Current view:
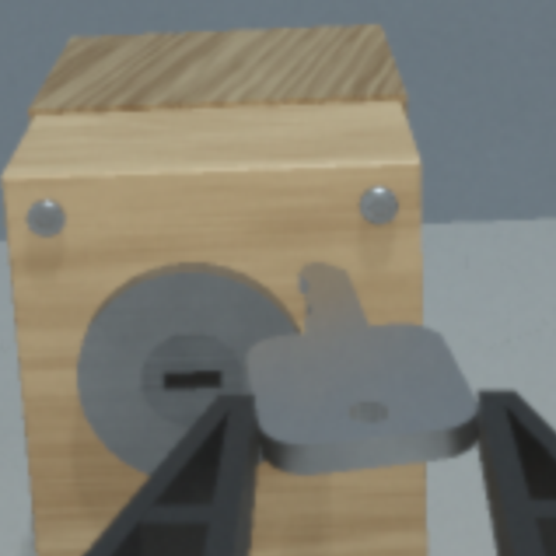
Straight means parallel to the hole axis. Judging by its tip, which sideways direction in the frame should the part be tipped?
Right

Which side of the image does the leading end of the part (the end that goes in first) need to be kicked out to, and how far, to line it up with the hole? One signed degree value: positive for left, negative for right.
-6.5°

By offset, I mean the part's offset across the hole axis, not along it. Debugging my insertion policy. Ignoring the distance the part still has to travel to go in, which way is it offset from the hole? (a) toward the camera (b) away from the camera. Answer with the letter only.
a

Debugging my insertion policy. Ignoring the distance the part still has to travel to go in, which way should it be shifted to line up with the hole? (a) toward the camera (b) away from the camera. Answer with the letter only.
b

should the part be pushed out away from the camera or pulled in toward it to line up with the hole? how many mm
pushed out away from the camera, 16 mm

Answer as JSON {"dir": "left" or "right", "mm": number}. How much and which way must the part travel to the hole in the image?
{"dir": "left", "mm": 15}

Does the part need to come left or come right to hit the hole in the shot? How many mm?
Left, 15 mm

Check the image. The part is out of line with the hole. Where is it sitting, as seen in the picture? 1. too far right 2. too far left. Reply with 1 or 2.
1
